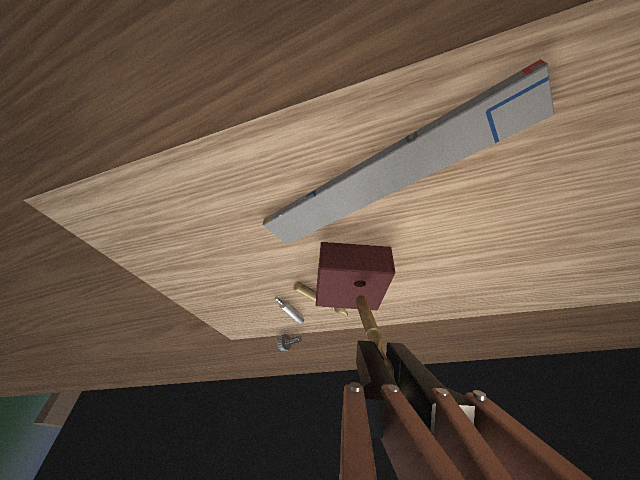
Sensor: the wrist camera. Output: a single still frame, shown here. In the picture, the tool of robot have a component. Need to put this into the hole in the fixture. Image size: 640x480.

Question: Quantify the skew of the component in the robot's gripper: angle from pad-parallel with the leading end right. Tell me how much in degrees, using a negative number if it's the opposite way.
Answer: -8

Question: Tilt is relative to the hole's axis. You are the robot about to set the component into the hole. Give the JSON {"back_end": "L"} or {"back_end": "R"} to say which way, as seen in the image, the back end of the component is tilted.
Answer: {"back_end": "R"}

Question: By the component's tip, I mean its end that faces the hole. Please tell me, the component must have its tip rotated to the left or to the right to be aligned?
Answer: To the right.

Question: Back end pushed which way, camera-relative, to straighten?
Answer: Away from the camera.

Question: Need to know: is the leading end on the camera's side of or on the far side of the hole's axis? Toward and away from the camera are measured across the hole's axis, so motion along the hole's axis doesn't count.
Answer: far side

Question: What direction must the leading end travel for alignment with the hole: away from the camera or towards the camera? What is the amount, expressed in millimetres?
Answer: 5.9 mm towards
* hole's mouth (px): (360, 283)
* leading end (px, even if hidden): (360, 299)
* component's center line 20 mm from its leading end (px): (367, 318)
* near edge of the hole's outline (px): (359, 280)
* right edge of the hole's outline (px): (366, 283)
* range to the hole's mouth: 21.3 cm
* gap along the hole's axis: 9.6 mm
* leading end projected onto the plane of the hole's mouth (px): (359, 287)
